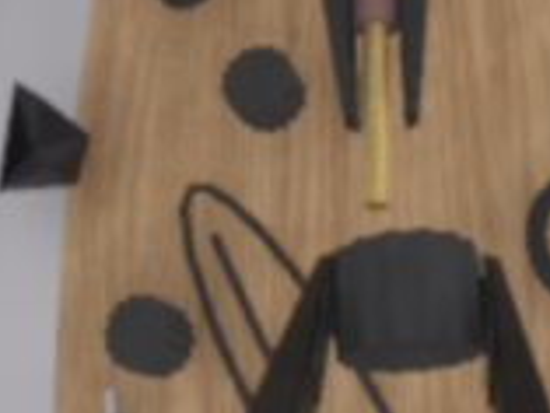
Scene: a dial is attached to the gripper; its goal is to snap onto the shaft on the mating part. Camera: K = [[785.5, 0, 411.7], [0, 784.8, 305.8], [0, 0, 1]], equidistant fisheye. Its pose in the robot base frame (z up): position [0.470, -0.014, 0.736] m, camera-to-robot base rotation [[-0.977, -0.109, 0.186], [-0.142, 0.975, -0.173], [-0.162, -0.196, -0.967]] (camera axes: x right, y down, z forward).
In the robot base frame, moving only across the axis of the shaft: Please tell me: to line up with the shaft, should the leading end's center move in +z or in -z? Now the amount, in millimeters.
1.5 mm +z
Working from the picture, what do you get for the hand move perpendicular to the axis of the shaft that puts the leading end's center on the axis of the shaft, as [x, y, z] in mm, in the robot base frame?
[5.8, 0.9, 1.5]
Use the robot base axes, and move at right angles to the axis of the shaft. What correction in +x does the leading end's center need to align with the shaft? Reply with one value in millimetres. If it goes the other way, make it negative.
5.8
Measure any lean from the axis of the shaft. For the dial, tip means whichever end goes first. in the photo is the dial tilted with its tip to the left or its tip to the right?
left
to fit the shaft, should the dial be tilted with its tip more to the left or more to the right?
right
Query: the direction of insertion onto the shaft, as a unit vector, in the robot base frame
[0.17, -0.98, -0.04]
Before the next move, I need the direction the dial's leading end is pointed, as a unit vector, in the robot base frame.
[0.23, -0.97, -0.07]
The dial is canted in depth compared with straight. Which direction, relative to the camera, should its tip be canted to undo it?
Toward the camera
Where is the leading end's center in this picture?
(404,255)
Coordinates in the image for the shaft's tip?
(376,206)
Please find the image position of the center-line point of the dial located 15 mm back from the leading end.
(409,323)
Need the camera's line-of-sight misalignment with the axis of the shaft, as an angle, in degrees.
69
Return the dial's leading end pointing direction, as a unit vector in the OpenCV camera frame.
[-0.07, -0.96, 0.28]
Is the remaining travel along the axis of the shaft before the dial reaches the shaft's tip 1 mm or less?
no
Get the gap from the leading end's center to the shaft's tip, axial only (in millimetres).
11.2
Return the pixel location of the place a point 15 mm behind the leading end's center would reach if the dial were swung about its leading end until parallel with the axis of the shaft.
(406,324)
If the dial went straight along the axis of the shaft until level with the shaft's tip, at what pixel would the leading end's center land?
(403,206)
